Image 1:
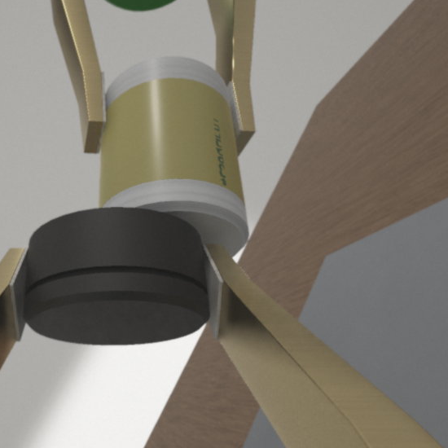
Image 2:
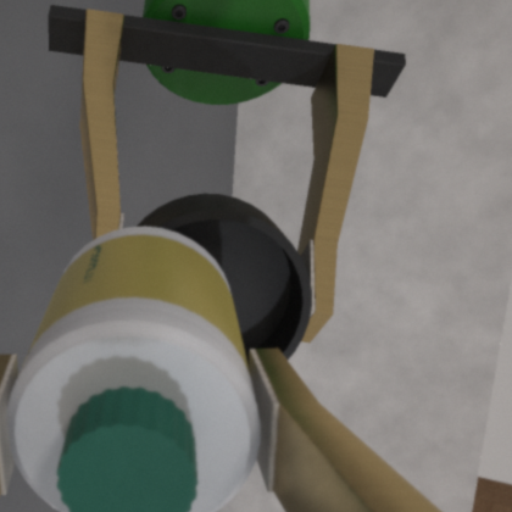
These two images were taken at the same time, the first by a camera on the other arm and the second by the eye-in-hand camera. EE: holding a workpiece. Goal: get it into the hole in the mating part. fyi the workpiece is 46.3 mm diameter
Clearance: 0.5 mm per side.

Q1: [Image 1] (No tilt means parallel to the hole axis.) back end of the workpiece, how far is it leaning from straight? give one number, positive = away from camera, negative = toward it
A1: +3°

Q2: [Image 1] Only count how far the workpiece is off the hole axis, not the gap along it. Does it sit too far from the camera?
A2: Yes.

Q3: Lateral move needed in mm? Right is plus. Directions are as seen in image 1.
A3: -17.5 mm

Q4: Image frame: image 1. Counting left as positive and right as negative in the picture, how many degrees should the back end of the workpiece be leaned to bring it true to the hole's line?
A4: 2°

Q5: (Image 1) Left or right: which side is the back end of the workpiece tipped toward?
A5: Right

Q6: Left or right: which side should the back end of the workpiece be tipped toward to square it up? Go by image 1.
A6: Left
